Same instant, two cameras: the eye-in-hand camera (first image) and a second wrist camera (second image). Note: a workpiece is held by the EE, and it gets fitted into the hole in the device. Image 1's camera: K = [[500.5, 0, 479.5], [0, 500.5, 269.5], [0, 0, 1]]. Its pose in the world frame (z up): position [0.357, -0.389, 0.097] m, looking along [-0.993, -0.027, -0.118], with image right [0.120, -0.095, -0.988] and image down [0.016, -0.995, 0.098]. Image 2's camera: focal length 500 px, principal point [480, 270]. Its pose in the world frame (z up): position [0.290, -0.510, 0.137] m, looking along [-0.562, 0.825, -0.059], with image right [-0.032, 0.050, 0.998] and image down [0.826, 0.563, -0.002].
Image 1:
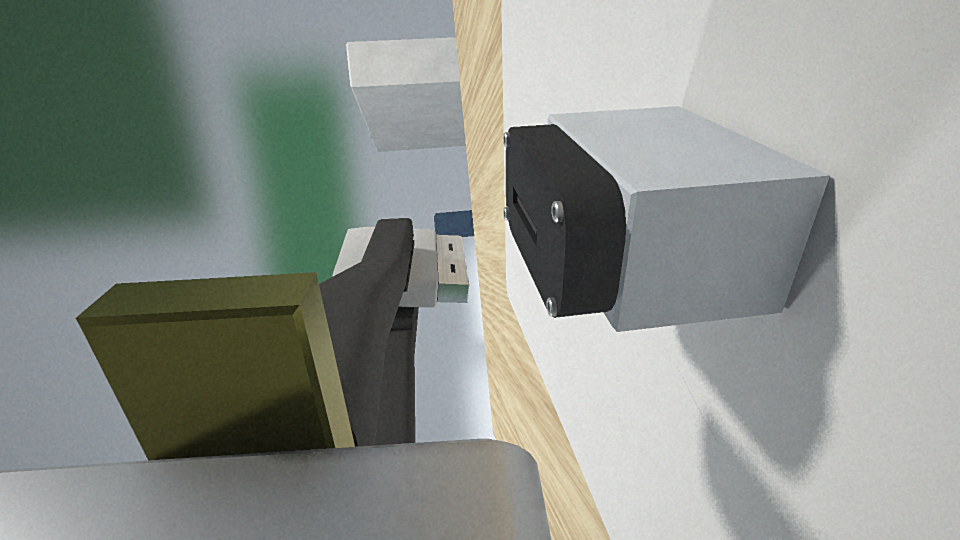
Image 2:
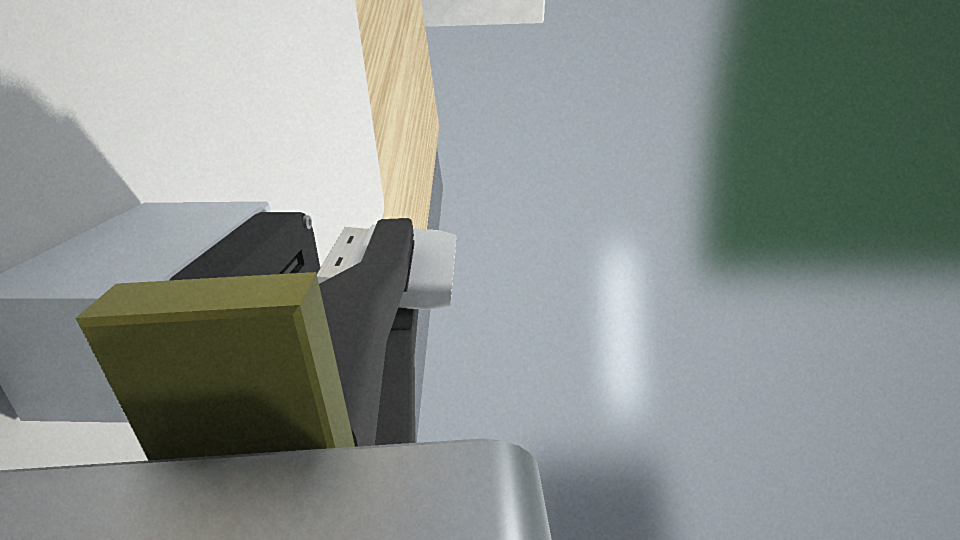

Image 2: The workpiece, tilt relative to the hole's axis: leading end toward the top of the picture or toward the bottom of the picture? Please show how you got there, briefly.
Leading end at [331, 257]
30 mm back along its center line: [432, 266]
If it were straight, that would be at [431, 257]
The difference has a component of 8.7 px toward the bottom of the picture
At about 3.37 px/mm, that's 8.7 / 3.37 = 2.6 mm
Its tail end leans asin(2.6 / 30) = 5° that way, so its leading end points toward the top of the picture
Final answer: Up
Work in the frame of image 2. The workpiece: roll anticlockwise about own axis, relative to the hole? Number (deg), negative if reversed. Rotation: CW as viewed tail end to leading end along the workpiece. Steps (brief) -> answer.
Across its leading end, its midline runs from [330, 249] to [331, 266]
Matched to the hole, that would run from [331, 248] to [331, 266]
So it's rolled about 2° anticlockwise
Final answer: 2
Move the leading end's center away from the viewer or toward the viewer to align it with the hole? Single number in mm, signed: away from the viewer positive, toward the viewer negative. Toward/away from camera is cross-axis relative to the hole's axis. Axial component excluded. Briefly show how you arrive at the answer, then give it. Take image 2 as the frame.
Image 2: leading end at [331, 257], hole at [284, 277]
Image 1: leading end at [464, 266], hole at [523, 214]
Let g be the gap along the axis, d the offset away from image 2's camera, and s the offset downward in image 2
s ≈ -6.2 mm
In image 2 it looks 12.9 mm out along the axis: 0.91 g + 0.42 d + 0.01 s = 12.9
In image 1 it looks 14.2 mm across the axis (down is positive): -0.78 d - 0.63 s = 14.2
Solving: g = 20.3 mm, d = -13.2 mm
Final answer: 13.2
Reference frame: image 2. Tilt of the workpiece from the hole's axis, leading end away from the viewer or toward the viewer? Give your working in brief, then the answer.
If it were straight, the workpiece would be seen about 70° from end-on
It's seen about 76° from end-on
Its tail end leans 76 - 70 = 6° away from the viewer, so its leading end points toward the viewer
Final answer: Toward
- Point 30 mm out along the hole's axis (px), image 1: [428, 222]
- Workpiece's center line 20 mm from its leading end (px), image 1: [398, 263]
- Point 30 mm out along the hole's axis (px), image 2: [375, 277]
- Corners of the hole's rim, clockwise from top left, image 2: [301, 248], [304, 264], [264, 312], [260, 294]
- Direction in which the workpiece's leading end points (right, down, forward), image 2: [-1.00, -0.08, -0.05]
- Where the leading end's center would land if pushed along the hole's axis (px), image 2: [264, 258]
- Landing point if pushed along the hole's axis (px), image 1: [529, 260]
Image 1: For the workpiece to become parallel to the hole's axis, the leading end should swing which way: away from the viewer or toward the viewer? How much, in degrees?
0 degrees
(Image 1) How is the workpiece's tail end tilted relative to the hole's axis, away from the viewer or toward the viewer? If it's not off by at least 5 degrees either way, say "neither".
neither
